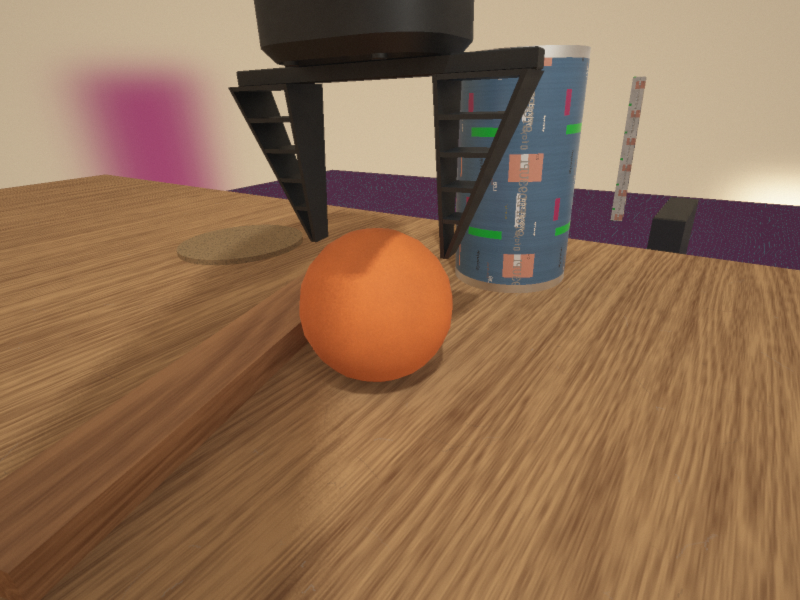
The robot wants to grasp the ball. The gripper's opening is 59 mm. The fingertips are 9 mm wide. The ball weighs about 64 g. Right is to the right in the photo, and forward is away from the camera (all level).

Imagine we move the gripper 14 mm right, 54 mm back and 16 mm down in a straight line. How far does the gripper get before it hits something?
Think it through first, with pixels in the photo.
Path of the gripper's tip: (379, 246) to (419, 342)
Height above the table: 46 mm to 30 mm
After 19 mm, a finger hits the ball at (322, 266).
Answer: About 19 mm
